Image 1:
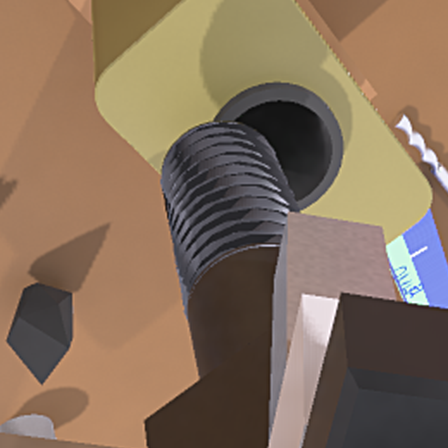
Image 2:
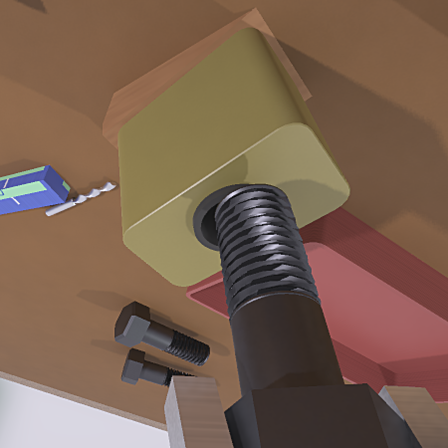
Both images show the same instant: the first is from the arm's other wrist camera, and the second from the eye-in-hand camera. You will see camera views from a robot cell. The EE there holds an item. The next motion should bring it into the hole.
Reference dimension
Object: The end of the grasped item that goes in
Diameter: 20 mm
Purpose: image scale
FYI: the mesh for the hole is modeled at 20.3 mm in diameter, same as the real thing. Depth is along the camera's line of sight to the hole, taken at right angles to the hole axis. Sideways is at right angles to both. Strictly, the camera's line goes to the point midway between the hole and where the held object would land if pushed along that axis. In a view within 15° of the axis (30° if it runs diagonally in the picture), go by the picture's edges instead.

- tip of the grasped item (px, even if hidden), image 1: [219, 173]
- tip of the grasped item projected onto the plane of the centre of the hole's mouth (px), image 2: [245, 193]
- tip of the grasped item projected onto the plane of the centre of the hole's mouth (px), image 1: [213, 153]
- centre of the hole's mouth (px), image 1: [276, 156]
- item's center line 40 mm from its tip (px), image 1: [265, 323]
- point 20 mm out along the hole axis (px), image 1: [299, 210]
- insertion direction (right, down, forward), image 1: [-0.20, -0.59, 0.78]
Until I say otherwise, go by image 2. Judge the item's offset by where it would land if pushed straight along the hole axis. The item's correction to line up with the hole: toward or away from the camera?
Away
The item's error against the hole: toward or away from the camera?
Toward
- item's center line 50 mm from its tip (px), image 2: [287, 373]
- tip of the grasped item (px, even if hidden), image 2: [251, 211]
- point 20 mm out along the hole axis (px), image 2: [248, 272]
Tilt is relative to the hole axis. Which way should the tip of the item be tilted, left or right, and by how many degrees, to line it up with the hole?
Left, 3 degrees
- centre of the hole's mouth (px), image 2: [235, 223]
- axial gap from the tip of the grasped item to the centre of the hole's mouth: 7.6 mm
